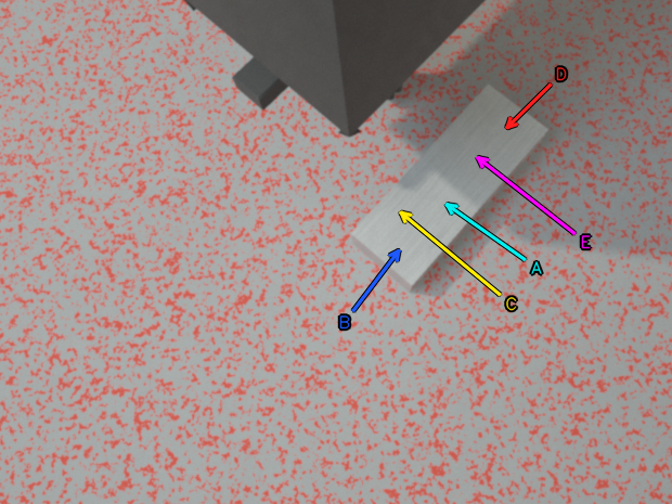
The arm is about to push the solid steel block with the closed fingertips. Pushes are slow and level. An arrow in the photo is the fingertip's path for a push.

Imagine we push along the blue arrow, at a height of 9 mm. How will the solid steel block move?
It slides along with almost no turn.

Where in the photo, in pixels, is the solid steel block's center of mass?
[449, 187]

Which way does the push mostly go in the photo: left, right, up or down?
up

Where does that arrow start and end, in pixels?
From [353, 310] to [398, 250]
